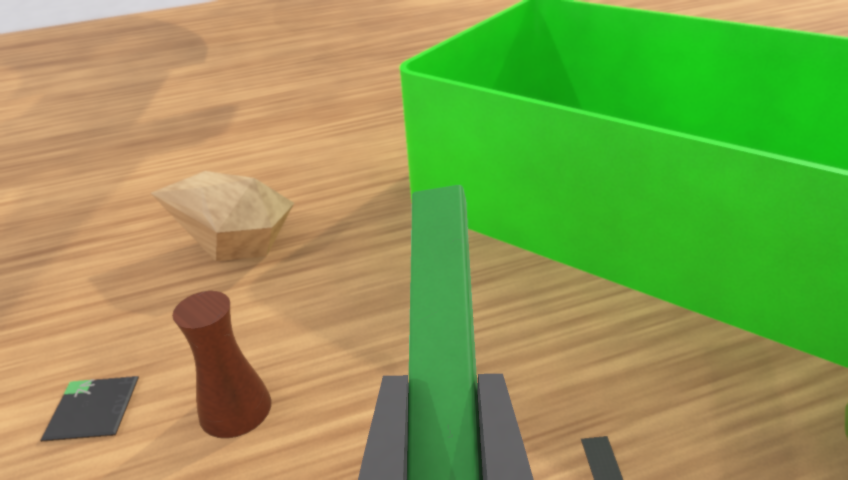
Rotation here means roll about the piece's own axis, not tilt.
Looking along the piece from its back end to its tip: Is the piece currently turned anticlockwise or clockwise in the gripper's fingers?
Anticlockwise

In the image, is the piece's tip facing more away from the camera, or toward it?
Away
